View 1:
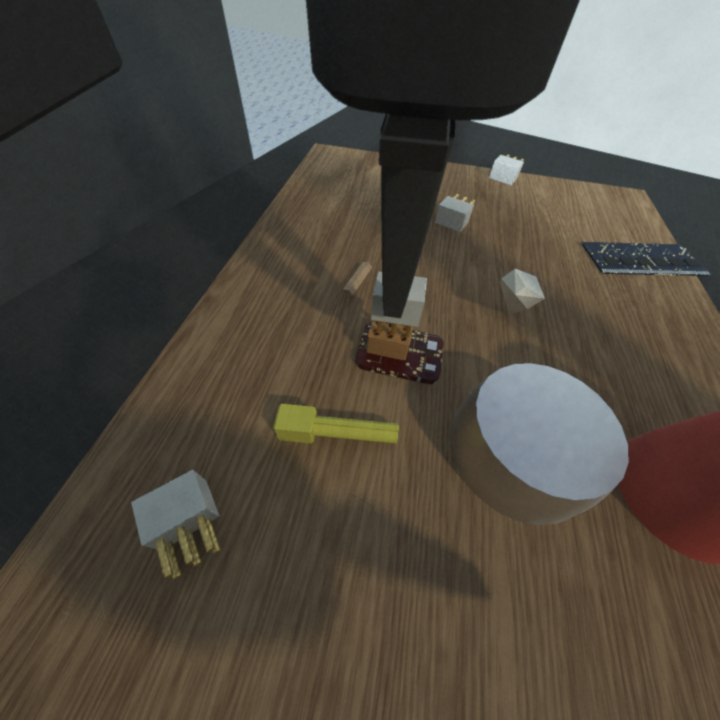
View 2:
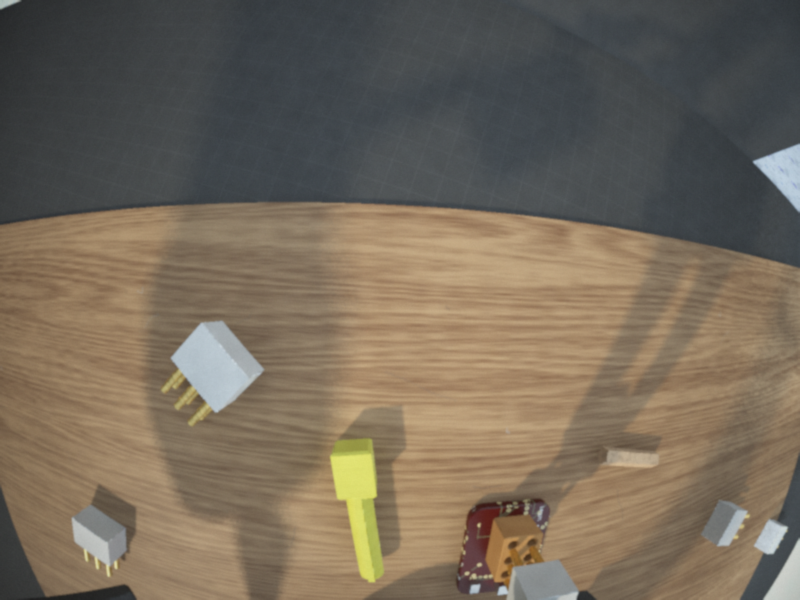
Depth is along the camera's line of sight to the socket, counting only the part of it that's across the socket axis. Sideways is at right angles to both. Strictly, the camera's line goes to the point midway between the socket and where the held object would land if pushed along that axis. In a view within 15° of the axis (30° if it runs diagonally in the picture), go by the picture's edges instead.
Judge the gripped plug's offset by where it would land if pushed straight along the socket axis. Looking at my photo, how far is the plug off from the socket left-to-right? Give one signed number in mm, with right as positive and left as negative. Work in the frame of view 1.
+2 mm

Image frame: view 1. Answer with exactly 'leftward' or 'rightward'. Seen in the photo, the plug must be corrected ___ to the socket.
leftward

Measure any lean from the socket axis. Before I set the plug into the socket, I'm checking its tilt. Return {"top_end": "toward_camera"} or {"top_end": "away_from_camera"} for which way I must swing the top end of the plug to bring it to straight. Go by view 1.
{"top_end": "away_from_camera"}

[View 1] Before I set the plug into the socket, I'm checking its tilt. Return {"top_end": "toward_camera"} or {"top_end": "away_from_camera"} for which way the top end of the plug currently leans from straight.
{"top_end": "toward_camera"}

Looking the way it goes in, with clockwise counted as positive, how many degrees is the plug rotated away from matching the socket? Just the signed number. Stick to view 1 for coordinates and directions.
-2.9

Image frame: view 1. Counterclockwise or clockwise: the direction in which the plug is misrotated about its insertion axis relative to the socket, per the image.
counterclockwise

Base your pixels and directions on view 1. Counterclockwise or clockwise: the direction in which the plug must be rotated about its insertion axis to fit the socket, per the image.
clockwise
